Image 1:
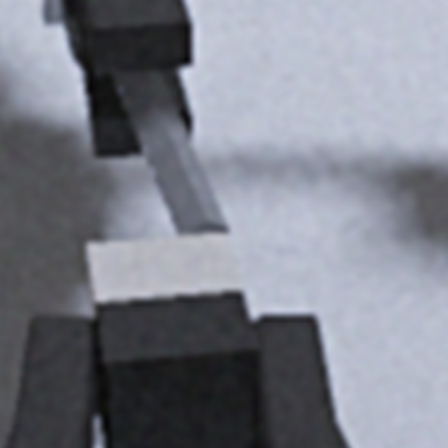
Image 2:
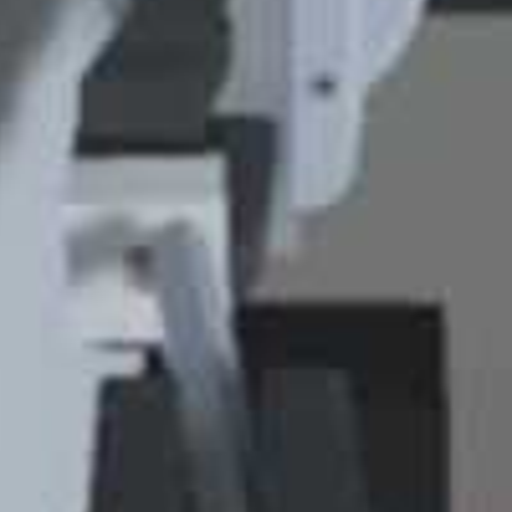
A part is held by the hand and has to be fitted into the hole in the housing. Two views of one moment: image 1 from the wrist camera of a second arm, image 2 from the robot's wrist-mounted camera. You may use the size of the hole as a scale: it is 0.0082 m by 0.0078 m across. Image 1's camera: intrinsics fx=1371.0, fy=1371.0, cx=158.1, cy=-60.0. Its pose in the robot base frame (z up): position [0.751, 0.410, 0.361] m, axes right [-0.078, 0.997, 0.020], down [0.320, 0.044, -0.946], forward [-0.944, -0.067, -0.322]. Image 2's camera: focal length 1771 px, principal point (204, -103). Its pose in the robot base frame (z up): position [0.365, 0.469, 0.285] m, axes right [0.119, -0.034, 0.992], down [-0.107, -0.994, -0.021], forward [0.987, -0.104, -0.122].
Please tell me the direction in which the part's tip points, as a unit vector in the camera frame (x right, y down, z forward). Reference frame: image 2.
[-0.14, -0.44, 0.89]
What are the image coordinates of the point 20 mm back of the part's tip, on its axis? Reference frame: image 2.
(197, 352)
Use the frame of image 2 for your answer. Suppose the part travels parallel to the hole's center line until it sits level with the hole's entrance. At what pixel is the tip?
(175, 216)
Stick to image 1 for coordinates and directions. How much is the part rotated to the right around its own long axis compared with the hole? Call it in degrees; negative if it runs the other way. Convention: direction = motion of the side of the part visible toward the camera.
3.5
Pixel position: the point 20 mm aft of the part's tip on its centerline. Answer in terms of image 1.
(166, 151)
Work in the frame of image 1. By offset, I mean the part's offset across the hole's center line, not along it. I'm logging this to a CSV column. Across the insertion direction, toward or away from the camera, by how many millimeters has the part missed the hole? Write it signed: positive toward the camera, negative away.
2.4
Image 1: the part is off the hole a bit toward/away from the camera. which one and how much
toward, 2.4 mm
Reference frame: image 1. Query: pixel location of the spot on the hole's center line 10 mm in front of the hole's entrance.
(148, 251)
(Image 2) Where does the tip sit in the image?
(175, 242)
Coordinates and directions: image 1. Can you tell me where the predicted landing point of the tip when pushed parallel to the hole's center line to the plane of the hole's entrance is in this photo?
(211, 268)
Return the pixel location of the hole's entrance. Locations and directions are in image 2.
(146, 272)
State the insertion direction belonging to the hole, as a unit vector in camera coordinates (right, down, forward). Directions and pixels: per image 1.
[0.14, 0.43, -0.89]
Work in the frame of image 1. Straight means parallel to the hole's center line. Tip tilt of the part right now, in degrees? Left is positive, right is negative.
-6.5°
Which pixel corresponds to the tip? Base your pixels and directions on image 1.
(204, 239)
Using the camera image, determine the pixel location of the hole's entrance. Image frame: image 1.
(157, 295)
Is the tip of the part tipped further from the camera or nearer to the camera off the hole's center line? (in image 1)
further
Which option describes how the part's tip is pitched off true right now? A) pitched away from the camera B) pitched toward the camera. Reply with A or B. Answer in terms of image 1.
A
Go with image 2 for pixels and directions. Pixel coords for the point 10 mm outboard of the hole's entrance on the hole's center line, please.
(144, 314)
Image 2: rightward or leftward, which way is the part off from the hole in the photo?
rightward
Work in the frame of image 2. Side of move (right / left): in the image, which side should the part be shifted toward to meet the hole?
Left
